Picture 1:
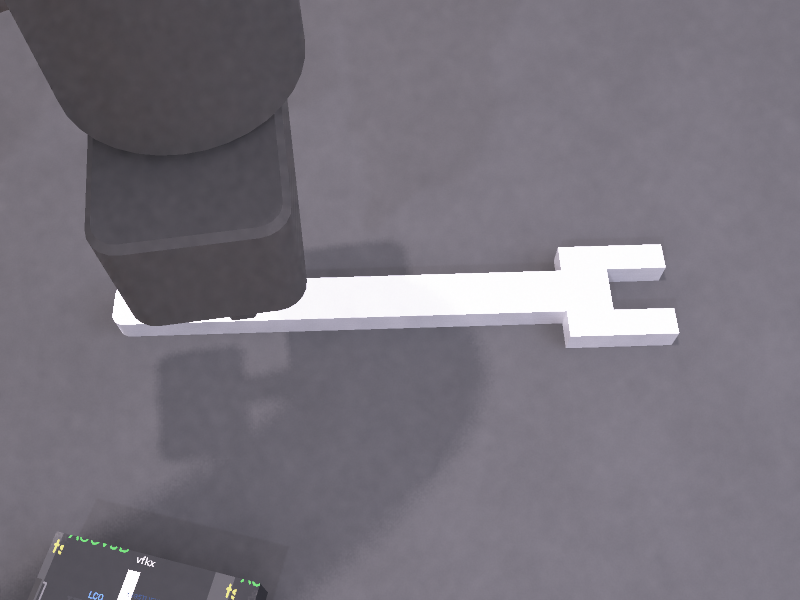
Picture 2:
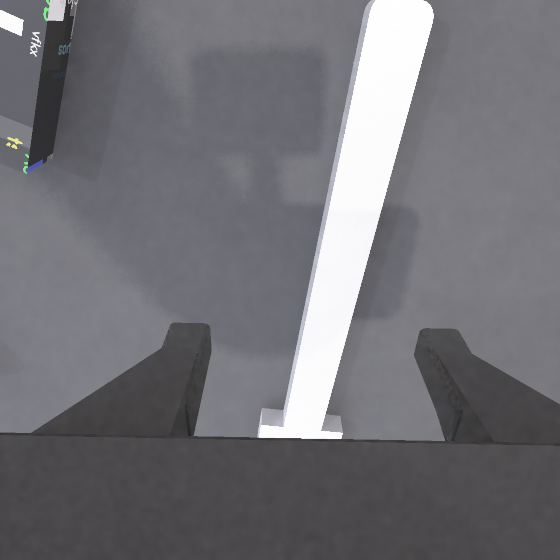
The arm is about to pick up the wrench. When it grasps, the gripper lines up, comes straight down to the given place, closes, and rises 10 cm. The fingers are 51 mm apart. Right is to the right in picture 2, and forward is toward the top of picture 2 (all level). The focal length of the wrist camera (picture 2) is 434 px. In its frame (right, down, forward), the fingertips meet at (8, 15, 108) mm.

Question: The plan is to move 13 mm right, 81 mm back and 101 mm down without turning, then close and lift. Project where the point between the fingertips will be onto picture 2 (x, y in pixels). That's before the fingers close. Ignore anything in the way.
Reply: (319, 340)

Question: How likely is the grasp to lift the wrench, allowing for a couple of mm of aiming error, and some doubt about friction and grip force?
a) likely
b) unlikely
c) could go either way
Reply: a

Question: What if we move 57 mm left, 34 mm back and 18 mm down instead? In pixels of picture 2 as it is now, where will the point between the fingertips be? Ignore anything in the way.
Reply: (130, 388)

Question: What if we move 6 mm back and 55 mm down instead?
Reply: (303, 259)

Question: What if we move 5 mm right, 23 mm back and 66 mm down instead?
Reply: (314, 283)

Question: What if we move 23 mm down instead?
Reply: (308, 292)
